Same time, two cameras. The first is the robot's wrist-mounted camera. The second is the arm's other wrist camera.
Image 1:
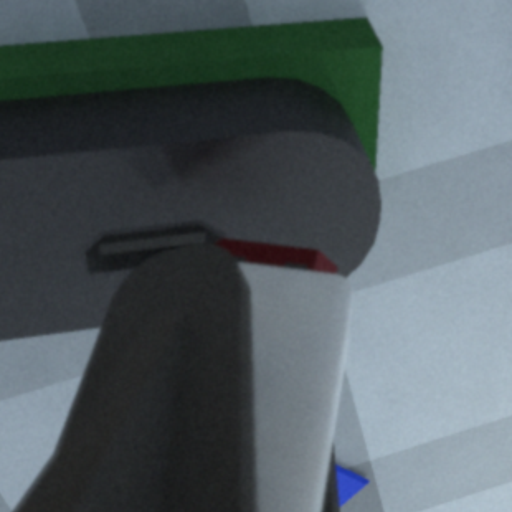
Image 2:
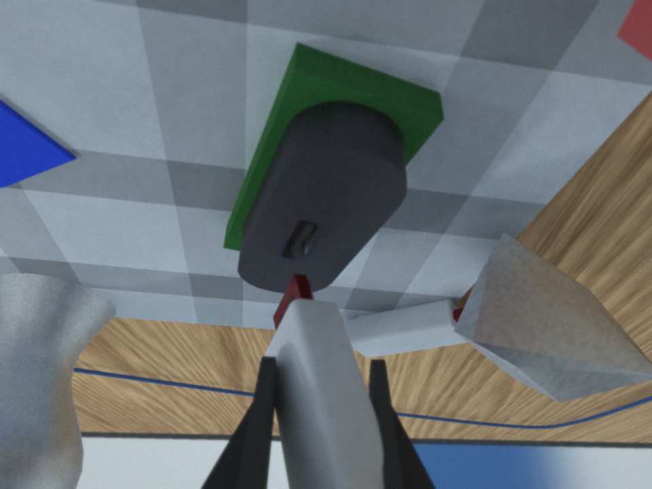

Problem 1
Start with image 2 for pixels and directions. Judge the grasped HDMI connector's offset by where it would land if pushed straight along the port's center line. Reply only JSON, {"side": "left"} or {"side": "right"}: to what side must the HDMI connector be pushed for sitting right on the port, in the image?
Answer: {"side": "right"}

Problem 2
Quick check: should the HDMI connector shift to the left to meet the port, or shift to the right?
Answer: It should shift to the right.

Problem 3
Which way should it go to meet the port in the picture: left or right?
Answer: Right

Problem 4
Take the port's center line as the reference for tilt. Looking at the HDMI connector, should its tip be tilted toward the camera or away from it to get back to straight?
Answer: toward

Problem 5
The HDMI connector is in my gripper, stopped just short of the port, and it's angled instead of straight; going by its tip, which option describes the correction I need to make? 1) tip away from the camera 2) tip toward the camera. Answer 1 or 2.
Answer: 2

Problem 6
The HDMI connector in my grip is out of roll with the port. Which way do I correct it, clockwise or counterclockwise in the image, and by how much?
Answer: Counterclockwise, by 4°.

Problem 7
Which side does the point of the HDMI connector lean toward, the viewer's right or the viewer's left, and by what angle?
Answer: The viewer's left, 14°

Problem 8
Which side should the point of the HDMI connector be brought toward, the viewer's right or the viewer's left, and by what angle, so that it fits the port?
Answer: The viewer's right, 14°

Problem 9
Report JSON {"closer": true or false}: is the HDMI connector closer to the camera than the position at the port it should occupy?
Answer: {"closer": false}

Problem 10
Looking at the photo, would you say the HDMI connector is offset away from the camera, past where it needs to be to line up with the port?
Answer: Yes
